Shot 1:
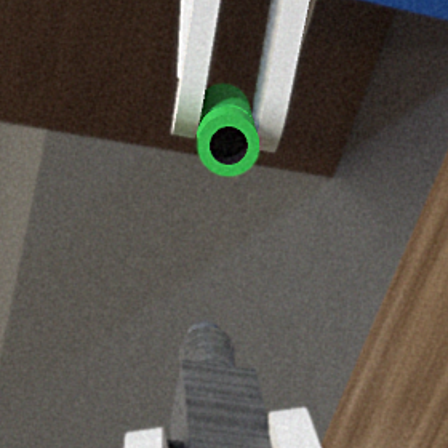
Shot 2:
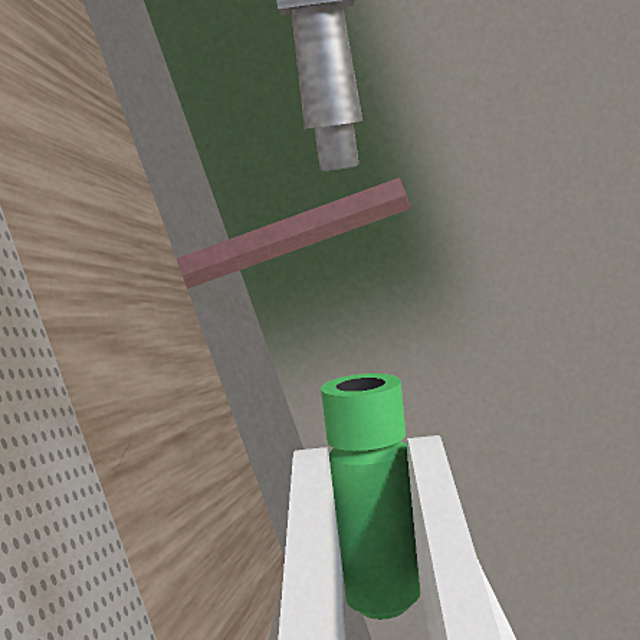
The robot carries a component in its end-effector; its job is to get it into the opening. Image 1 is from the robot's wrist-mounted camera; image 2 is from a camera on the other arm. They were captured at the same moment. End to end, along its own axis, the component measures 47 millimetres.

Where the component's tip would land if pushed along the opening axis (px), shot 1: (201, 283)
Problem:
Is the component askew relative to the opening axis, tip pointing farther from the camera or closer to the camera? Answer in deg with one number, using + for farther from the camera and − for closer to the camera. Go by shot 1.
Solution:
-1
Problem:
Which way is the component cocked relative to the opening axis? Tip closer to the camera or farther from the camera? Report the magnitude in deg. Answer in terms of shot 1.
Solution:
Closer, 1°
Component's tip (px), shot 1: (204, 337)
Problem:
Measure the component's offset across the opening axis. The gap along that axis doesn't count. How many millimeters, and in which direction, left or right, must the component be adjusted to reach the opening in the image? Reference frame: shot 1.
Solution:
5.6 mm, right
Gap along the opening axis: 21.2 mm
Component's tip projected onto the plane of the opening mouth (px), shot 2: (358, 341)
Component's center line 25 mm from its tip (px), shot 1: (216, 424)
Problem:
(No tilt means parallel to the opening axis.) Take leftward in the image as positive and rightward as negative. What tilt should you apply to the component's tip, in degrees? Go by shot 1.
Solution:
-2°
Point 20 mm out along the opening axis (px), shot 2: (340, 193)
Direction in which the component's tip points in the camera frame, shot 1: [-0.09, -0.43, 0.90]
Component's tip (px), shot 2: (339, 168)
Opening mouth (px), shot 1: (228, 145)
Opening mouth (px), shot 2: (360, 384)
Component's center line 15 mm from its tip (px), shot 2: (320, 34)
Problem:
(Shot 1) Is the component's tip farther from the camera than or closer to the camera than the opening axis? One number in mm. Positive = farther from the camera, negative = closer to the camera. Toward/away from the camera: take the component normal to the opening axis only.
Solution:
+19.5
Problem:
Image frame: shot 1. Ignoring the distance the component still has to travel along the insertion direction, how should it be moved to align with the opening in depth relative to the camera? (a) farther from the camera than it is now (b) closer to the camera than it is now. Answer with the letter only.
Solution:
b
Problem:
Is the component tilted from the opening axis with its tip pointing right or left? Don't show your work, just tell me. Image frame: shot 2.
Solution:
Right
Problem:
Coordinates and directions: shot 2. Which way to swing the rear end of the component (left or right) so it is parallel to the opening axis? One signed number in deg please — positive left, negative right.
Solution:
-2
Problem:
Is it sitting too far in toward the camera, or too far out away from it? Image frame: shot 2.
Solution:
Too far out away from it
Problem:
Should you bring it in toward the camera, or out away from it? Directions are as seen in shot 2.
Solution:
In toward the camera
